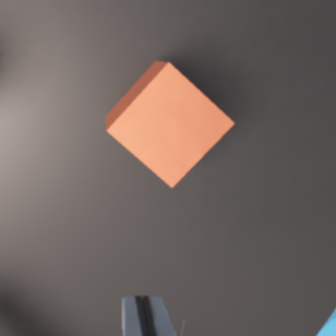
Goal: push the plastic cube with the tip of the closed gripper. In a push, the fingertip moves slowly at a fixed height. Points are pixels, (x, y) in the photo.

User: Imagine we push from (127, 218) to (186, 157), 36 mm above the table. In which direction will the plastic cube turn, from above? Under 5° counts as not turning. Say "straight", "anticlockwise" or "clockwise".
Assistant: anticlockwise
